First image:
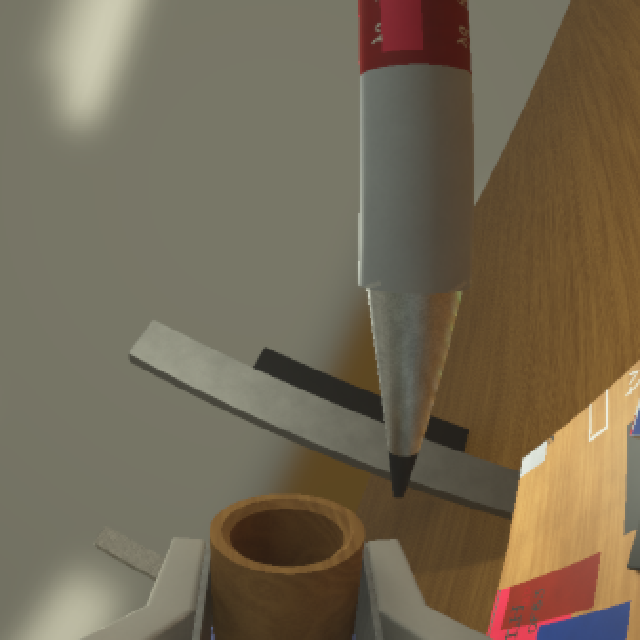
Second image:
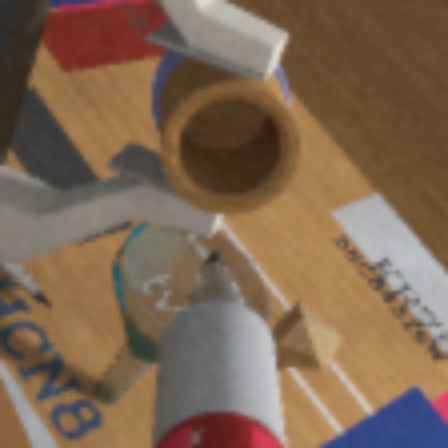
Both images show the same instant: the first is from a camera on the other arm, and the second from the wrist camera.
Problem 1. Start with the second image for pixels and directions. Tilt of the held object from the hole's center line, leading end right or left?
right

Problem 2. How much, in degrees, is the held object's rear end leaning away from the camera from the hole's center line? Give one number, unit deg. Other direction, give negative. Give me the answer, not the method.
-1

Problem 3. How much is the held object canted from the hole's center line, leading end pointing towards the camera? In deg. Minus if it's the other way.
-1

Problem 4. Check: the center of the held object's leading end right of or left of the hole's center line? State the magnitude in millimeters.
left, 6 mm

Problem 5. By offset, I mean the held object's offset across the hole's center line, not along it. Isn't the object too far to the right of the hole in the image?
No

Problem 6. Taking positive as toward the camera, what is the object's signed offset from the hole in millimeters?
-18 mm

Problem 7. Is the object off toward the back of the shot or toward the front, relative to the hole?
Toward the back
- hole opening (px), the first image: (287, 529)
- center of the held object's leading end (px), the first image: (398, 495)
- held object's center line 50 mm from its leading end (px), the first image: (417, 199)
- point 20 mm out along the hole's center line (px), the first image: (290, 422)
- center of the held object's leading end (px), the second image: (213, 255)
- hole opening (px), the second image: (230, 150)
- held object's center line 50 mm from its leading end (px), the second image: (217, 395)
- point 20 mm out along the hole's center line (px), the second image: (239, 190)
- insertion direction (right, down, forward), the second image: [0.00, -0.17, 0.99]
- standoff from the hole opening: 4 mm
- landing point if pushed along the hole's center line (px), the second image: (212, 245)
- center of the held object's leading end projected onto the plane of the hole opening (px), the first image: (396, 516)
